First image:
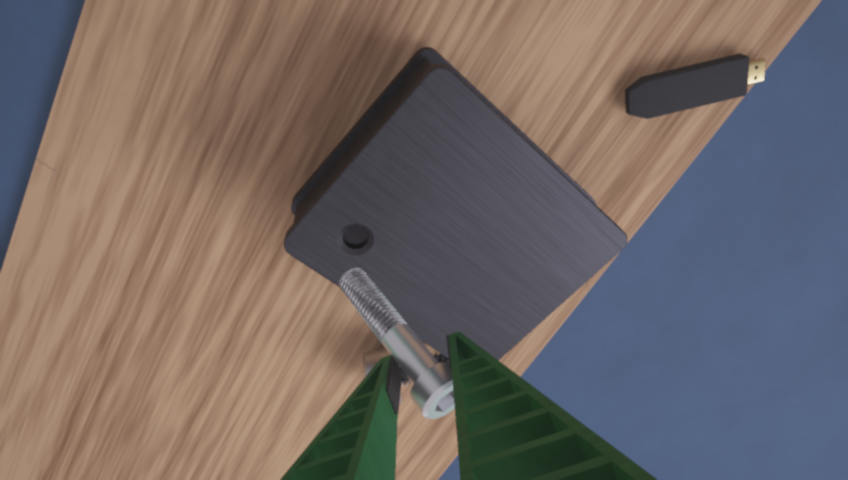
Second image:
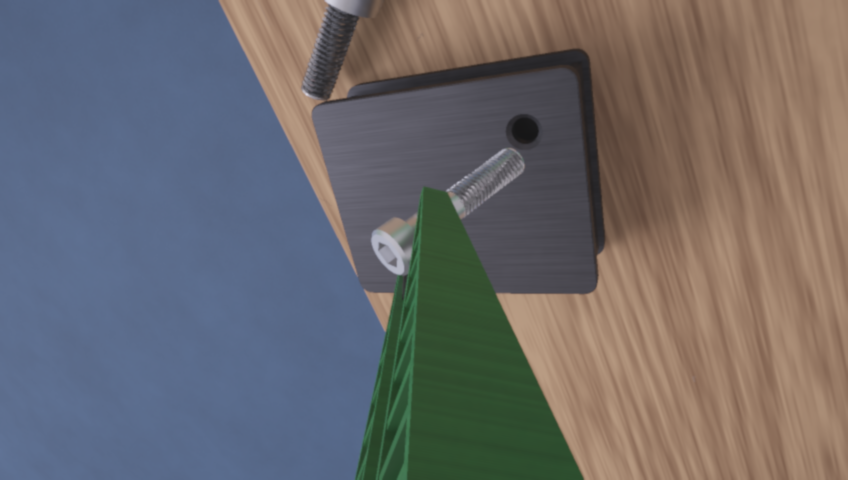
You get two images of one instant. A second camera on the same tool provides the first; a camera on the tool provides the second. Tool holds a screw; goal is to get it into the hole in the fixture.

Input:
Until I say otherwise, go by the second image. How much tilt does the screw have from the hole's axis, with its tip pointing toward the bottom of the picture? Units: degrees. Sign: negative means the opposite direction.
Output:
-15
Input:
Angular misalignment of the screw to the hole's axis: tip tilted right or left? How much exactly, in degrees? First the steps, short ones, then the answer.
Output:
Tip at x=513, y=160
30 mm back along its center line: x=433, y=220
If it were straight, that would be at x=483, y=206
The difference has a component of 55.1 px left
At about 4.24 px/mm, that's 55.1 / 4.24 = 13.0 mm
Its tail end leans asin(13.0 / 30) = 26° that way, so its tip points right
Answer: Right, 26 deg
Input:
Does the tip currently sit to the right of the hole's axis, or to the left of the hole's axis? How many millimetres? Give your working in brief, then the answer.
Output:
Tip at x=513, y=160, hole at x=524, y=132
Gap along the axis ≈ 25.3 mm
Pushed straight in, it lands at x=531, y=132
Its miss has a component of 7.4 px right
Scale that way ≈ 3.34 px/mm
Offset = 7.4 / 3.34 = 2.2 mm
Answer: Right, 2.2 mm
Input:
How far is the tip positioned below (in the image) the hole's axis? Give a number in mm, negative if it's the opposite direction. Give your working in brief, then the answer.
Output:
Tip at x=513, y=160, hole at x=524, y=132
Gap along the axis ≈ 25.3 mm
Pushed straight in, it lands at x=531, y=132
Its miss has a component of 0.9 px toward the top of the picture
Scale that way ≈ 3.24 px/mm
Offset = 0.9 / 3.24 = 0.3 mm
Answer: -0.3
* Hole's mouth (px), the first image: x=355, y=239
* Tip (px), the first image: x=351, y=278
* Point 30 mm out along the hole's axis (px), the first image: x=357, y=293
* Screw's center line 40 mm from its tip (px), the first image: x=435, y=385
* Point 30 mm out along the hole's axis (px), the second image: x=500, y=166
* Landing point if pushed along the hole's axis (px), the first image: x=350, y=235
